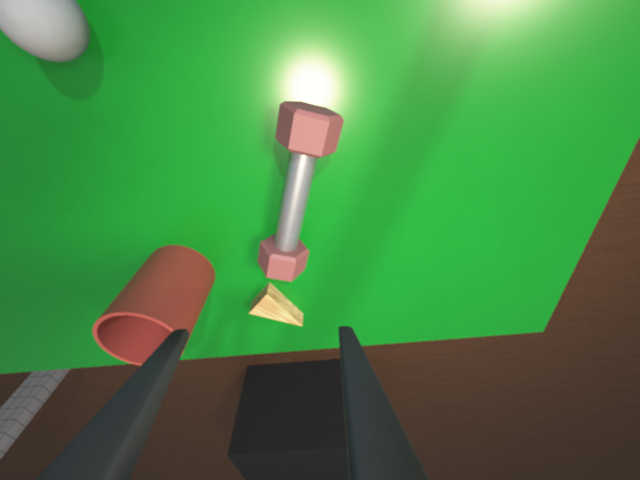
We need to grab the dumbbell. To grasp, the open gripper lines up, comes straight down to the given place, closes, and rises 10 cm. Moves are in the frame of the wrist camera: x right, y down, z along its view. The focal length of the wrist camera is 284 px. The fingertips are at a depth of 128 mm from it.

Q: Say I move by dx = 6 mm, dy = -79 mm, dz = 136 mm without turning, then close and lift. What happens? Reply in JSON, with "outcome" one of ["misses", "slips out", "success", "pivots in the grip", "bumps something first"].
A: {"outcome": "success"}

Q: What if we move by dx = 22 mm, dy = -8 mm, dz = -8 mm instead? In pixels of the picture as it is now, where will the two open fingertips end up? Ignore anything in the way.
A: (230, 319) and (390, 316)

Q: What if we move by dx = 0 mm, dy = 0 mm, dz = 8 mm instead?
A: (195, 327) and (337, 324)

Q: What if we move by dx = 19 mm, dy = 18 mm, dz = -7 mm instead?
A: (224, 378) and (383, 375)

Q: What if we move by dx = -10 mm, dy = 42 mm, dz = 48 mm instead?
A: (208, 375) and (317, 373)

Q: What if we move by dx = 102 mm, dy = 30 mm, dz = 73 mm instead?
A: (379, 341) and (475, 339)

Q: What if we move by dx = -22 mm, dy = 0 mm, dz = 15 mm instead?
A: (159, 322) and (293, 319)

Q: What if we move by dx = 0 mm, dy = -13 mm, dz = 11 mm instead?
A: (198, 298) and (337, 295)

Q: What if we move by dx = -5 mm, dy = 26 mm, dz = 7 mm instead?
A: (184, 382) and (326, 380)
